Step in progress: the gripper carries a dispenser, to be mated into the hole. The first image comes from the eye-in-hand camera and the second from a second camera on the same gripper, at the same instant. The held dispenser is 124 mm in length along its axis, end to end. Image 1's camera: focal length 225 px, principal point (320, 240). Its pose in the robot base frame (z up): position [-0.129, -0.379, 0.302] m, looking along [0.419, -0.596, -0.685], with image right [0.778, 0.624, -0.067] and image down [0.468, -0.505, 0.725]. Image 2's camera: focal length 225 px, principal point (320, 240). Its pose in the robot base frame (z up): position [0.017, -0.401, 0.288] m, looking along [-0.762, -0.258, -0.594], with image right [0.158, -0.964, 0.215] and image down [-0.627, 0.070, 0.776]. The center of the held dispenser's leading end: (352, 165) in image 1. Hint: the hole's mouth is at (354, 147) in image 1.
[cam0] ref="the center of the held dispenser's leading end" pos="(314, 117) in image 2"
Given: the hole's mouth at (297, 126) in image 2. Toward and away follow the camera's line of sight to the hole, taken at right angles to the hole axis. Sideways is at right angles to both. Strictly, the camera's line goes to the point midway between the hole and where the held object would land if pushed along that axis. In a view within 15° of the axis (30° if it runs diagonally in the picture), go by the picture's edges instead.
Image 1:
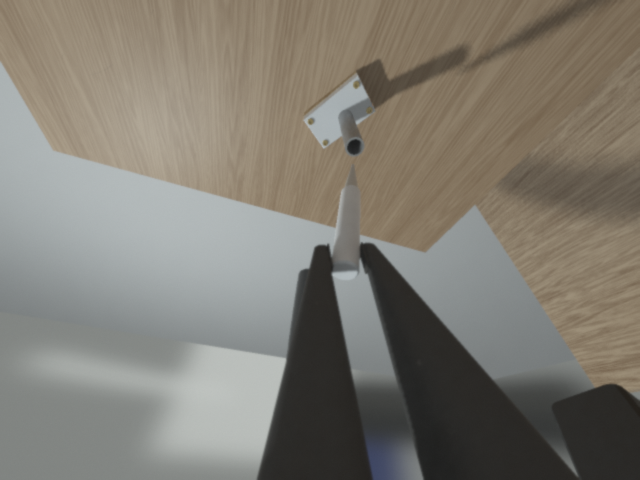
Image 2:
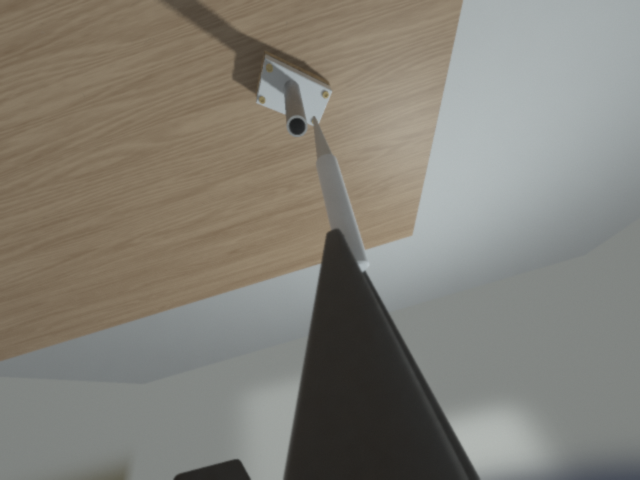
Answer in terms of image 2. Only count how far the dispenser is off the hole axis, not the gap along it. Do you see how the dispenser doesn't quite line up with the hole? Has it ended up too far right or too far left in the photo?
It's ended up too far right.
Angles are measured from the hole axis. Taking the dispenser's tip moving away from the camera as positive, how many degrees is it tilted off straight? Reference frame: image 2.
-9°
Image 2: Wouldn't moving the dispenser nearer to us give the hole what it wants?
No
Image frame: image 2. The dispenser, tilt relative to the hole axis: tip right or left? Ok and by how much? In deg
1° left
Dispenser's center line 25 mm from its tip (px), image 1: (351, 177)
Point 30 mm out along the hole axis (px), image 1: (359, 162)
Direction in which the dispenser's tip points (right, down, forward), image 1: [0.14, -0.65, 0.75]
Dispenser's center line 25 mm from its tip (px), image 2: (319, 138)
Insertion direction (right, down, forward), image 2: [-0.13, -0.76, 0.63]
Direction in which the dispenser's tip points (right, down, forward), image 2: [-0.17, -0.85, 0.51]
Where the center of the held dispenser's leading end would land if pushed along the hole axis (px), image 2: (313, 116)
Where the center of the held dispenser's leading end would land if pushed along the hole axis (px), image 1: (352, 163)
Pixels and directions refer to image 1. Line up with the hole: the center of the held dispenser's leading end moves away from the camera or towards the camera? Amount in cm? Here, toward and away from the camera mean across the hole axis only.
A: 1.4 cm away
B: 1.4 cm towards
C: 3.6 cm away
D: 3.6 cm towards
B
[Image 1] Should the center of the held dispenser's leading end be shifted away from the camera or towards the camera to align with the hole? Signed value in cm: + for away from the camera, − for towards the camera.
-1.4
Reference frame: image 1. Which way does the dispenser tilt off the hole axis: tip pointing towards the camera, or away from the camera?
Away
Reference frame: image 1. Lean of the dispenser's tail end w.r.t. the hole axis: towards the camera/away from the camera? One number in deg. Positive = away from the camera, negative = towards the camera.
-5
